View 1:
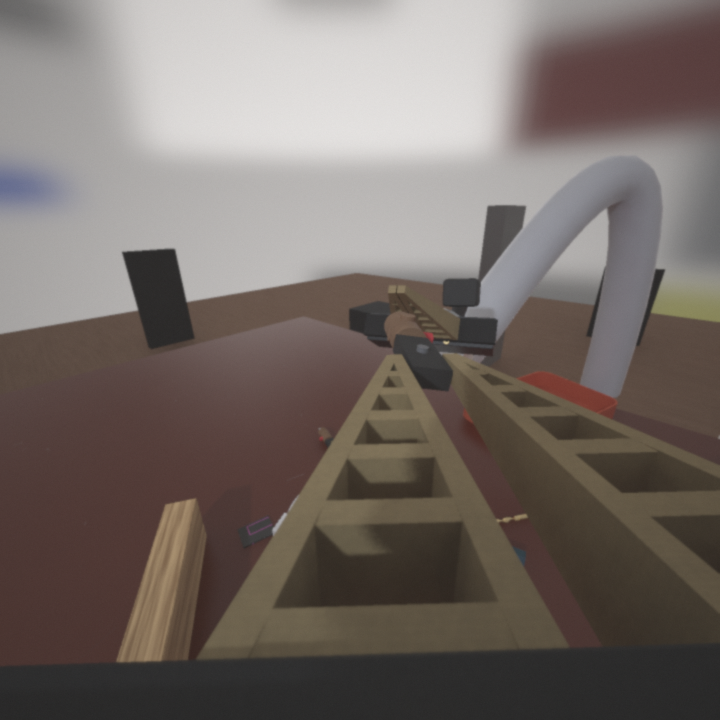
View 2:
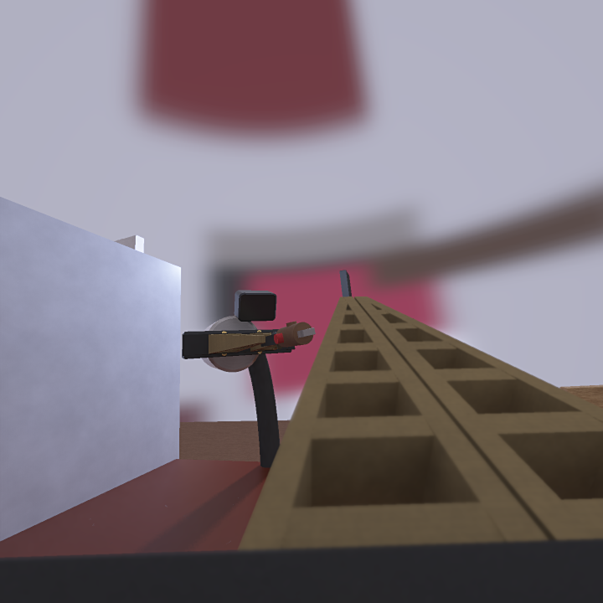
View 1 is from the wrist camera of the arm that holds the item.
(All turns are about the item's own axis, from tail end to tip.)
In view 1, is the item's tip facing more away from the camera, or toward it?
Away
